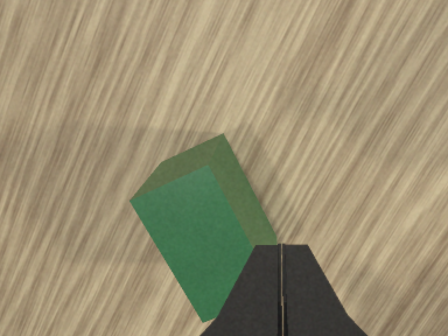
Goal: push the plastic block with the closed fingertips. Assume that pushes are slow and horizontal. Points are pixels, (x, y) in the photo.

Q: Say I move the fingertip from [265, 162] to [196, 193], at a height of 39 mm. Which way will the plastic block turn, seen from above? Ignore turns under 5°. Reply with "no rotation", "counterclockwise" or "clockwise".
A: counterclockwise
